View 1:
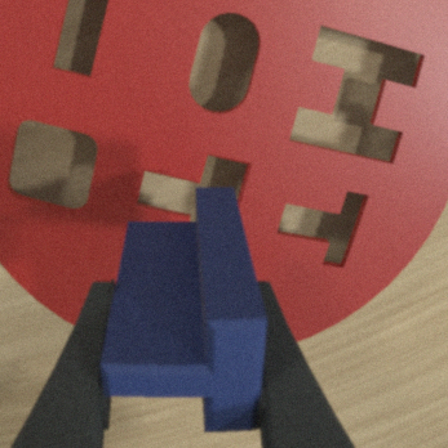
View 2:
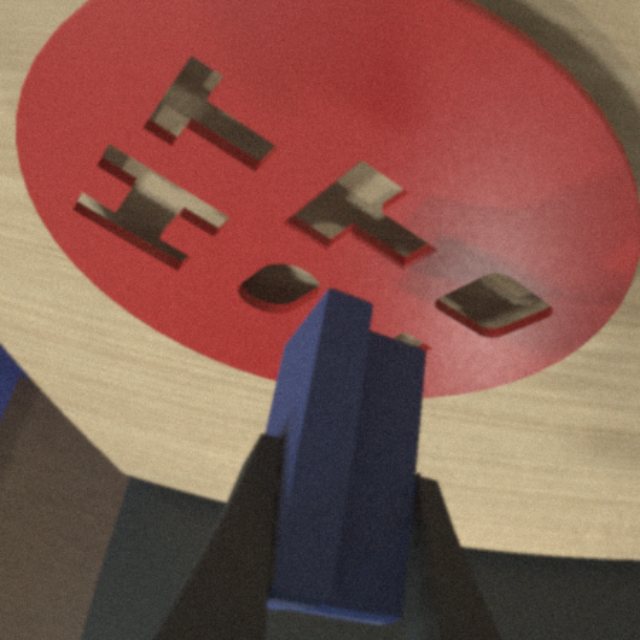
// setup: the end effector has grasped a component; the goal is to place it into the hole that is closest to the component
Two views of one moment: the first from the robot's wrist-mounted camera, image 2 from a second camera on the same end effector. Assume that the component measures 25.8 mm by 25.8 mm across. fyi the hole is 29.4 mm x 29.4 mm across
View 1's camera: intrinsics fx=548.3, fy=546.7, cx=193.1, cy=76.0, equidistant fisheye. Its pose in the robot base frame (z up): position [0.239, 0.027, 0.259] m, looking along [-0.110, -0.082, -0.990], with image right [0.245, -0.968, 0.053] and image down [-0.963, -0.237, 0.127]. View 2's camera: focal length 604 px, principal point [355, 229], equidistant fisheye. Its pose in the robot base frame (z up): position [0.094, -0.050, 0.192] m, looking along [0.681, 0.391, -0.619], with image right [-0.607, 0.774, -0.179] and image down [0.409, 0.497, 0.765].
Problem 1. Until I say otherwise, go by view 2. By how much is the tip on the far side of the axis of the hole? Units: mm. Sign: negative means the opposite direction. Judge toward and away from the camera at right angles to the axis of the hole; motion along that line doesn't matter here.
2

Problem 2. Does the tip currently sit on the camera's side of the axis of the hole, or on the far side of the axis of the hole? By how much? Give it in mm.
2 mm to the far side

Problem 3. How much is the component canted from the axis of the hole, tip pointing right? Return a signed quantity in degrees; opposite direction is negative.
-2.5

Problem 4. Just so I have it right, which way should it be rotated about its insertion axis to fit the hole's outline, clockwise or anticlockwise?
Clockwise

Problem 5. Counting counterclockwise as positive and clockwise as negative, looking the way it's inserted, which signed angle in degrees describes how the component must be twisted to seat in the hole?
-14.1°

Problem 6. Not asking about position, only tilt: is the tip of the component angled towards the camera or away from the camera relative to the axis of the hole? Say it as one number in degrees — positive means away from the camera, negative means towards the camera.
2.6

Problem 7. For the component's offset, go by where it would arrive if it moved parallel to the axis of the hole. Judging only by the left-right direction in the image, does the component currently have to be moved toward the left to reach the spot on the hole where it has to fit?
Yes

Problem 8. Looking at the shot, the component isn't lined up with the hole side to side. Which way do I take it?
Left
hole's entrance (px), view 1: [189, 200]
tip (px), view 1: [180, 232]
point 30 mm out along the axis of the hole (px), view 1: [194, 241]
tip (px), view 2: [363, 334]
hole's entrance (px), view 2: [371, 228]
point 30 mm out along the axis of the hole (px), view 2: [347, 343]
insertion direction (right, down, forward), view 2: [0.18, -0.76, 0.62]
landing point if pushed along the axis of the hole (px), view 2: [383, 236]
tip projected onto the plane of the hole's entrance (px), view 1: [177, 197]
